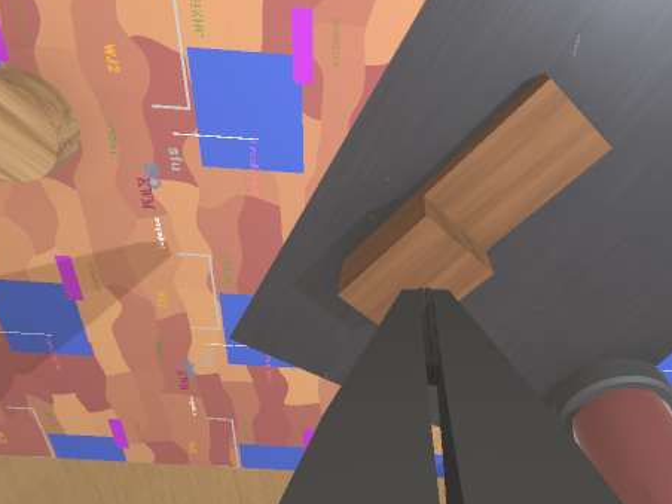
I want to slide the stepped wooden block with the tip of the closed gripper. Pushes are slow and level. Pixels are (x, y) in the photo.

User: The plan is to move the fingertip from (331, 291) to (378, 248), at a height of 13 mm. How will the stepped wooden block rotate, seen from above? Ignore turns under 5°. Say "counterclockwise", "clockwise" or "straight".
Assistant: clockwise
